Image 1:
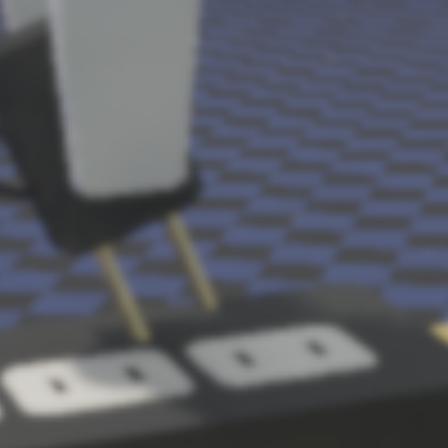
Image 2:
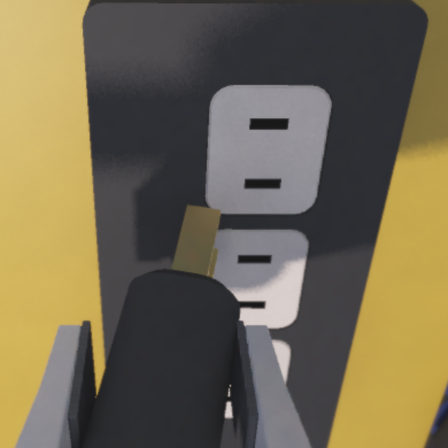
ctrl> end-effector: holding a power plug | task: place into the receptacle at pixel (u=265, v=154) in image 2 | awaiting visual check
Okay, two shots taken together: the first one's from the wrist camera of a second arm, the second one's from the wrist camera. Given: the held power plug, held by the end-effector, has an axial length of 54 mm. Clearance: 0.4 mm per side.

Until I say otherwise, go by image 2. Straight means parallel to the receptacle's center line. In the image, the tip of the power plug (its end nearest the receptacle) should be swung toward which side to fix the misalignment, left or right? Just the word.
left

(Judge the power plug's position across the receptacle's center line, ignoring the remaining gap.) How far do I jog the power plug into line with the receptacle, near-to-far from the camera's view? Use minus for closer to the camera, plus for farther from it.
-11.5 mm

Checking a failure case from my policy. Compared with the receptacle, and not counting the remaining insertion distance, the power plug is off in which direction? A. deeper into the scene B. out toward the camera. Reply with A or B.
A

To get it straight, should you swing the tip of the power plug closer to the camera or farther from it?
farther

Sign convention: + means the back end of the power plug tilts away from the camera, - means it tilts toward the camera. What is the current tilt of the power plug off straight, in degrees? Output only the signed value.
+16

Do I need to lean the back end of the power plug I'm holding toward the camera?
Yes.

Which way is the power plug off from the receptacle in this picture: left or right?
left

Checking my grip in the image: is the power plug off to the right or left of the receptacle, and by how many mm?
Left, 14.2 mm
